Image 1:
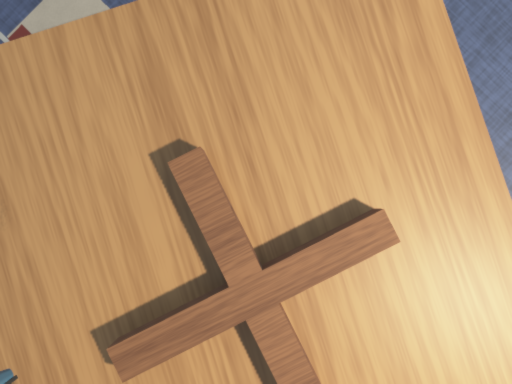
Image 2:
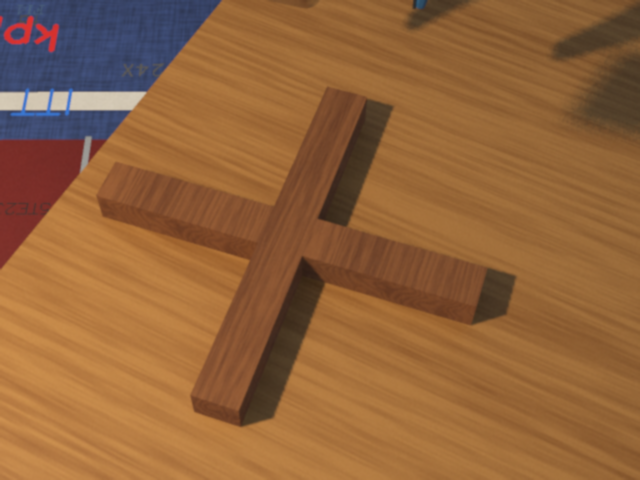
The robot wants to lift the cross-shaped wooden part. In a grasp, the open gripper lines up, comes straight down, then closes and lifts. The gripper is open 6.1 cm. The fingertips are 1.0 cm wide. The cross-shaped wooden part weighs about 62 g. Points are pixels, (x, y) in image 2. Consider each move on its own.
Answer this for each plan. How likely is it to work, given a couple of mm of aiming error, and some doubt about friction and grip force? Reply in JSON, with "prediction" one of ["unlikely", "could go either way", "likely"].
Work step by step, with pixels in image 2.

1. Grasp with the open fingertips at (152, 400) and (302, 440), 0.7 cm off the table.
Way in: clear.
The fingers overlap it by 1.0 cm from their tips.
Width at the pads: 1.9 cm
Once gripped, the pads press on it head-on.
Weight: about 62 g
Center of mass: (287, 241), 8.3 cm horizontally from the middle of where it's gripped
The pads can hold that.
Answer: {"prediction": "likely"}

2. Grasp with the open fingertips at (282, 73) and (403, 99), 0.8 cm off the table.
Way in: clear.
Between the pads: nothing. They close 0.5 cm to the side of it.
Answer: {"prediction": "unlikely"}

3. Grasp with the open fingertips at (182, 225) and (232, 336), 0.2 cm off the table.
Way in: a finger hits the cross-shaped wooden part at (243, 318).
Answer: {"prediction": "unlikely"}

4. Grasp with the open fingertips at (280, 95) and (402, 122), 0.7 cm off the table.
Way in: clear.
The fingers overlap it by 1.0 cm from their tips.
Width at the pads: 1.9 cm
Once gripped, the pads press on it head-on.
Weight: about 62 g
Center of mass: (287, 241), 8.1 cm horizontally from the middle of where it's gripped
The pads can hold that.
Answer: {"prediction": "likely"}

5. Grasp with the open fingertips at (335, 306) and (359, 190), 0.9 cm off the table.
Way in: clear.
The fingers overlap it by 0.7 cm from their tips.
Width at the pads: 2.0 cm
Once gripped, the pads press on it about 5° from head-on.
Weight: about 62 g
Center of mass: (287, 241), 2.6 cm horizontally from the middle of where it's gripped
The pads can hold that.
Answer: {"prediction": "likely"}

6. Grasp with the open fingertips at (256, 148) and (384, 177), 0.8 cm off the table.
Way in: clear.
The fingers overlap it by 0.8 cm from their tips.
Width at the pads: 1.9 cm
Once gripped, the pads press on it head-on.
Weight: about 62 g
Center of mass: (287, 241), 4.5 cm horizontally from the middle of where it's gripped
The pads can hold that.
Answer: {"prediction": "likely"}
